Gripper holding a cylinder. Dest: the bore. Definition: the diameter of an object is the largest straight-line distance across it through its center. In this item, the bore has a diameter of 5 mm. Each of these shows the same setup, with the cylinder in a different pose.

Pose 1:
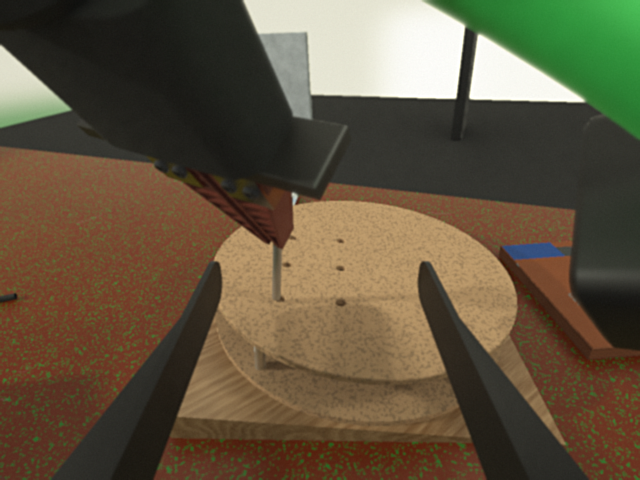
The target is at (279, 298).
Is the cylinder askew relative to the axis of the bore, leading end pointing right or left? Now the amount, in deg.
left, 2°
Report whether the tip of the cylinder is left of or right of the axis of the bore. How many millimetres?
left, 1.8 mm
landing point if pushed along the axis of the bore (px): (276, 302)
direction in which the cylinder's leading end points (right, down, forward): [-0.07, 0.88, 0.46]

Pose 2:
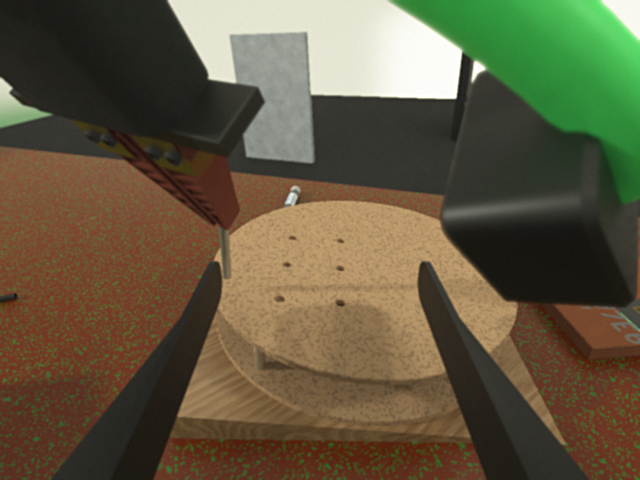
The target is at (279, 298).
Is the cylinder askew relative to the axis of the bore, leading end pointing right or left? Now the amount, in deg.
left, 1°
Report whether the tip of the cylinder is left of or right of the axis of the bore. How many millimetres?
left, 24.2 mm
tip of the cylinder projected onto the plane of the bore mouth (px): (228, 289)
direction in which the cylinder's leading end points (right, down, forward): [-0.07, 0.83, 0.56]

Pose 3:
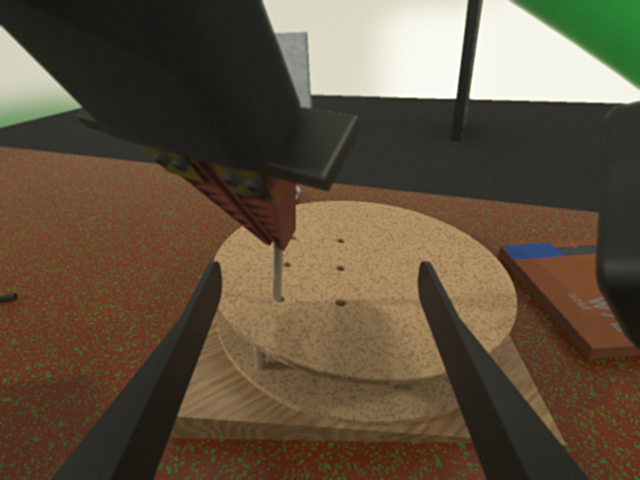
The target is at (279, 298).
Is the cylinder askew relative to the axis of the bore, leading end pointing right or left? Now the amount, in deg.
left, 2°
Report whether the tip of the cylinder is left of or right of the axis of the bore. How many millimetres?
left, 1.4 mm
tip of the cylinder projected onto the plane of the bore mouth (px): (277, 304)
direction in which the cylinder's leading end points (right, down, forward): [-0.08, 0.85, 0.52]

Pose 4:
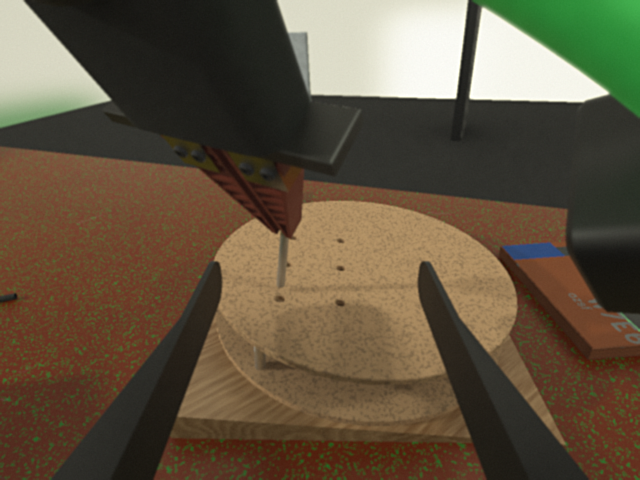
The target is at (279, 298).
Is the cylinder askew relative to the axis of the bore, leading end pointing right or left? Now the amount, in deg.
left, 4°
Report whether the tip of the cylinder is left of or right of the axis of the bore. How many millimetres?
right, 0.3 mm
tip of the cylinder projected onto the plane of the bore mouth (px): (280, 290)
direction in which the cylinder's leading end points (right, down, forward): [-0.12, 0.86, 0.49]

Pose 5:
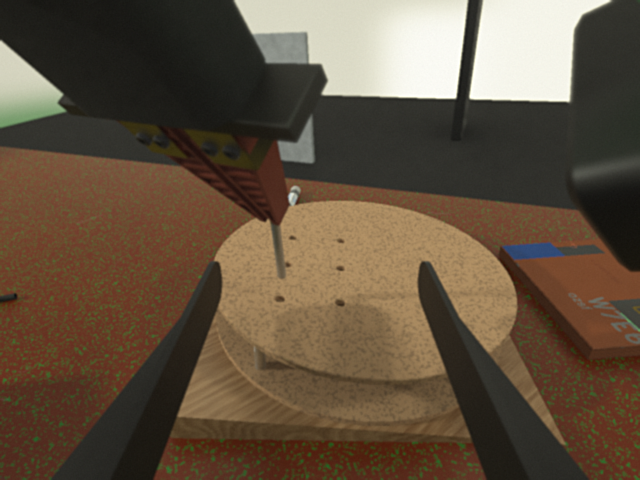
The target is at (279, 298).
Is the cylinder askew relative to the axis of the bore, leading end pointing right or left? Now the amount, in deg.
right, 6°
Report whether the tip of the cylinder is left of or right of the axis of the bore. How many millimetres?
right, 1.2 mm
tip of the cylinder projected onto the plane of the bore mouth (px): (282, 298)
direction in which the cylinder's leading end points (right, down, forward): [0.05, 0.85, 0.52]

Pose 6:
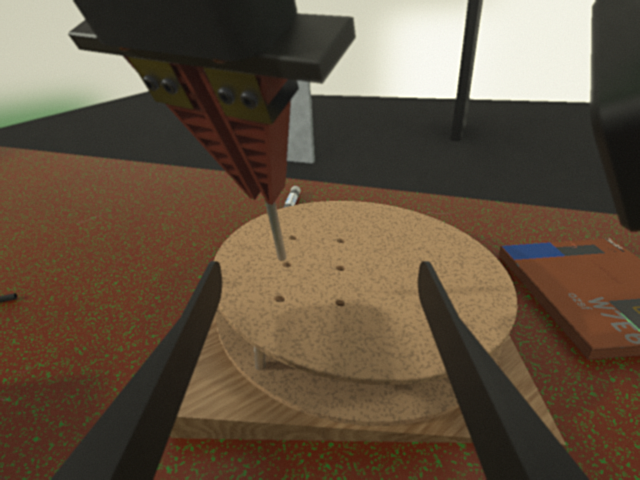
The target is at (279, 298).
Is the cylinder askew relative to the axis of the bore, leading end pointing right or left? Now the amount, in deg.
right, 10°
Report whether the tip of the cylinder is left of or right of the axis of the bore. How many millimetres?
right, 1.4 mm
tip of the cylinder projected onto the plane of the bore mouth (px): (282, 295)
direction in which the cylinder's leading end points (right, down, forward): [0.13, 0.85, 0.52]

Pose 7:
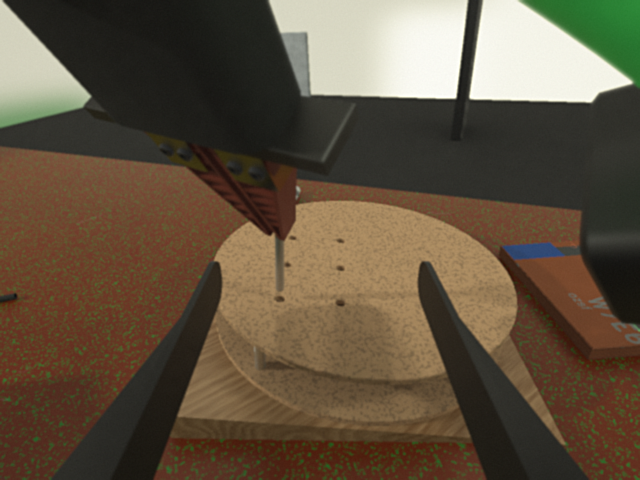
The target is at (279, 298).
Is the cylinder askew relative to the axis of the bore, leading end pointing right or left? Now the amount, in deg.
0°
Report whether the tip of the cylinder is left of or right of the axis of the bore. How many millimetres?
0.0 mm
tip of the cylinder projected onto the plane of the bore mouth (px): (279, 298)
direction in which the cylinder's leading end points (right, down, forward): [-0.05, 0.86, 0.51]

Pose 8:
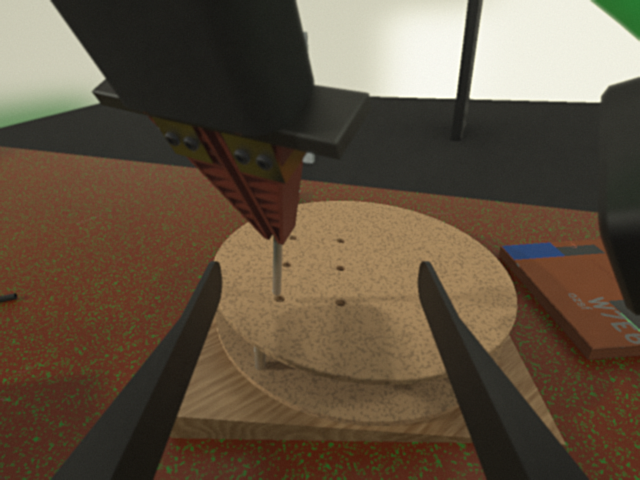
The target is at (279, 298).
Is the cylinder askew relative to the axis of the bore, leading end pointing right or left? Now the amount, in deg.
left, 2°
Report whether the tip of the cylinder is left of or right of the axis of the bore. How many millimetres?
left, 1.5 mm
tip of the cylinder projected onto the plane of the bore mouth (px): (276, 301)
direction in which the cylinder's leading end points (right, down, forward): [-0.08, 0.85, 0.52]
